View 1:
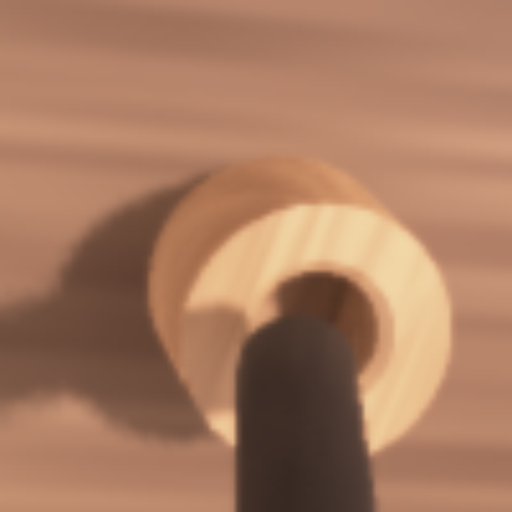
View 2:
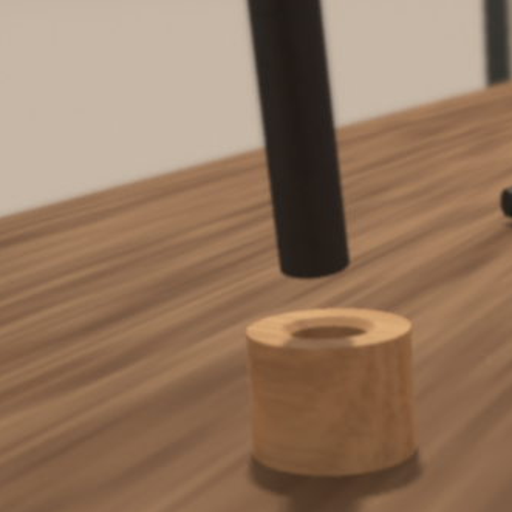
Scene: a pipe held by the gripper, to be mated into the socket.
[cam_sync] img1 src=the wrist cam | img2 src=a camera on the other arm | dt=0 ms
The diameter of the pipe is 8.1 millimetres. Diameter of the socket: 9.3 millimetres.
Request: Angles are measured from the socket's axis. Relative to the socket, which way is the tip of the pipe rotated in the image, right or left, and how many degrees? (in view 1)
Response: Right, 11 degrees
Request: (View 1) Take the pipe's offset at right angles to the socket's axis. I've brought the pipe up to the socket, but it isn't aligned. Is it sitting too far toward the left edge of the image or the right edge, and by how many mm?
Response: The left edge, 3 mm
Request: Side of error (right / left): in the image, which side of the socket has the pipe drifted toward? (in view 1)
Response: Left
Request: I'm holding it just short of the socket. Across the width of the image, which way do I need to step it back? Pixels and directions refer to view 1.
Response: To the right.
